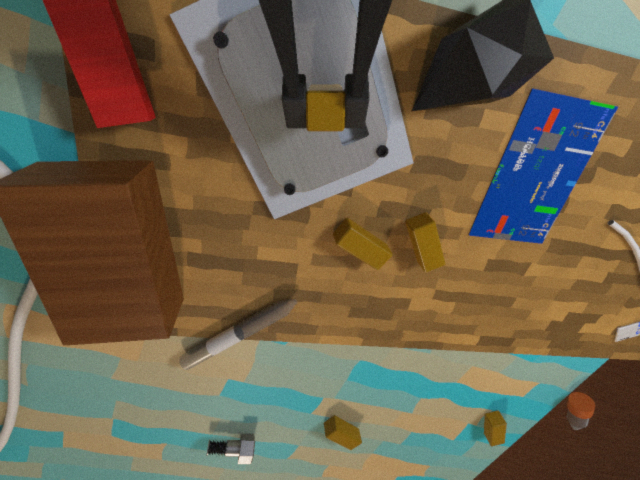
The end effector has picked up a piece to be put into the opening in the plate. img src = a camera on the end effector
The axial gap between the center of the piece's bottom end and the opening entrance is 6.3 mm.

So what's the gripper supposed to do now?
Tilt the piece's tail end 7° right, pivoting on its tip. Turn it 21° counterclockwise, as seen from its tail end. Move the piece 13.6 mm right and 12.5 mm down in the image. Then push it straight in.
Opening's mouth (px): (351, 127)
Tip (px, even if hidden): (325, 101)
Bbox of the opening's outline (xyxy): [333, 107, 369, 146]
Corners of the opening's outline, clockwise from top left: (333, 118), (361, 107), (369, 135), (342, 146)
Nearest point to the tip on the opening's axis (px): (354, 130)
